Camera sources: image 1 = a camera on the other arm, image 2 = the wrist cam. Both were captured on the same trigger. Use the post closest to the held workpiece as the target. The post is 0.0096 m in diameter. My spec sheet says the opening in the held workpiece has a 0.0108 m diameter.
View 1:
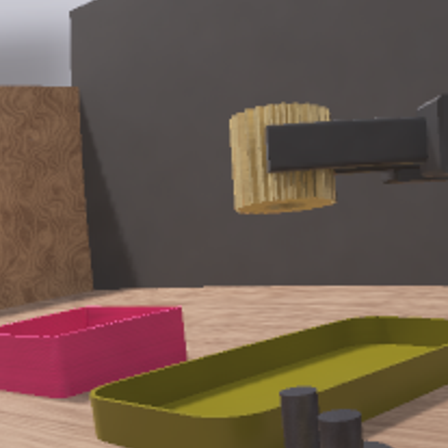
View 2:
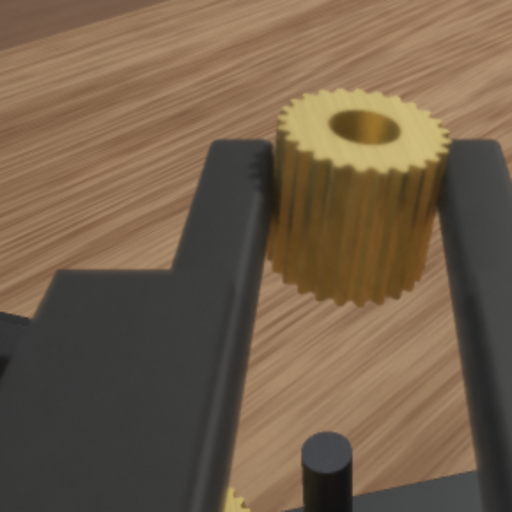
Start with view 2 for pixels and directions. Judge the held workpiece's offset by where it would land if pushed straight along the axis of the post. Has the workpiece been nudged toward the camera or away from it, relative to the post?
Toward it
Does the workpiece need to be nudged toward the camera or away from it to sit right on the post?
Away from it
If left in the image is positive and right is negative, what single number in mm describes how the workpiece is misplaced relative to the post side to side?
-3.8 mm
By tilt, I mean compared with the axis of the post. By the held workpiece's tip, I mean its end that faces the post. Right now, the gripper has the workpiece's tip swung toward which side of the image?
Left
